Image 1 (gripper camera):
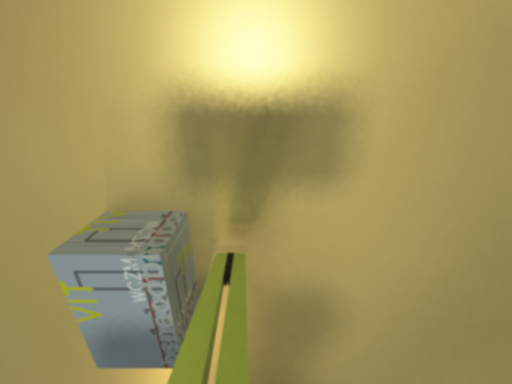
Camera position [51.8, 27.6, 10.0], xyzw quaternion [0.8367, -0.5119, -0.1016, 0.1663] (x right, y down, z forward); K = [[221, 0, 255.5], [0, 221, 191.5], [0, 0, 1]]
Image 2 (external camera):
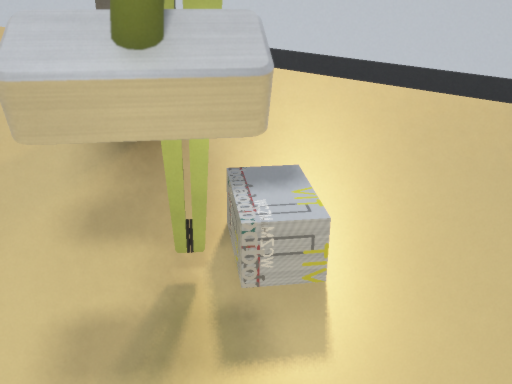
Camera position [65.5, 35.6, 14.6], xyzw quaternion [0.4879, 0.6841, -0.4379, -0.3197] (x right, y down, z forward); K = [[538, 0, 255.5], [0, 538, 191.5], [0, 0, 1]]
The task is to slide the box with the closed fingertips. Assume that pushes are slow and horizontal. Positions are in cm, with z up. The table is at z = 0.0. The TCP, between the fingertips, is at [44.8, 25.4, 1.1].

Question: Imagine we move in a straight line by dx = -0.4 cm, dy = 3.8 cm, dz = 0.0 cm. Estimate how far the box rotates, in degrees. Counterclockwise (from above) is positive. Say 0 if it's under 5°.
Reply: 28
